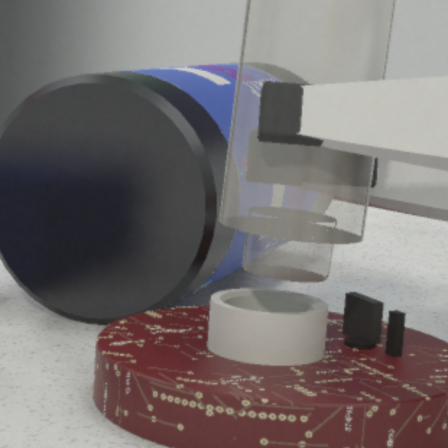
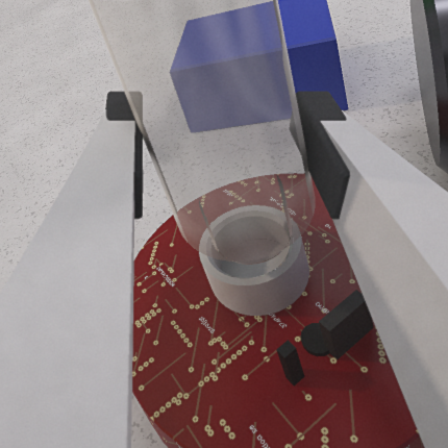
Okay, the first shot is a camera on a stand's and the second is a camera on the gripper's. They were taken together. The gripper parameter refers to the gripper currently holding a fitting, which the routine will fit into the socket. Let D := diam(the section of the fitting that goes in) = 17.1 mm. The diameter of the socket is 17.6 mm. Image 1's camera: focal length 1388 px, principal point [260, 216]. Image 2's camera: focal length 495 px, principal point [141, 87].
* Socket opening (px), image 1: [269, 301]
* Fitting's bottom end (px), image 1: [285, 273]
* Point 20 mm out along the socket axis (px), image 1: [277, 199]
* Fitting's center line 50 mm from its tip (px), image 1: [319, 14]
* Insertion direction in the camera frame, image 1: [-0.07, 0.98, 0.16]
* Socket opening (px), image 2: [248, 242]
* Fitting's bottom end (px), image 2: [251, 232]
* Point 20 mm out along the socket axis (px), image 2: [226, 173]
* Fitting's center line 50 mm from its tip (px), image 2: [190, 25]
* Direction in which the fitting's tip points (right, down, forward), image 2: [0.31, 0.82, 0.49]
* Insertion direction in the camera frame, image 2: [0.32, 0.84, 0.44]
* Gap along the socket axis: 5.4 mm
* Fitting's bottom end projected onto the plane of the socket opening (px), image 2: [257, 249]
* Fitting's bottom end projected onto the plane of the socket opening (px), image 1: [283, 300]
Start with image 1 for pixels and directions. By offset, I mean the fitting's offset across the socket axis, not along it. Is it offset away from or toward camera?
Away
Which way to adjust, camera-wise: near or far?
Near.
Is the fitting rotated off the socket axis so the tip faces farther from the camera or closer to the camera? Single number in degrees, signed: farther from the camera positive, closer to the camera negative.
-1
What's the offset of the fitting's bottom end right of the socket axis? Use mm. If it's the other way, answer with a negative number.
2.6
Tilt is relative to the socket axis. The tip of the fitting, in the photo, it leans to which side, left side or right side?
left
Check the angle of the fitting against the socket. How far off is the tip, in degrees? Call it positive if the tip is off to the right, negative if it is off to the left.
-3°
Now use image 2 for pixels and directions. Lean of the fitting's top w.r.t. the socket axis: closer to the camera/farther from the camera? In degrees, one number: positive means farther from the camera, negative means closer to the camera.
-3
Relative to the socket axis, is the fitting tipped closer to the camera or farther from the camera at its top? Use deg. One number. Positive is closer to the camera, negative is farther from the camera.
3
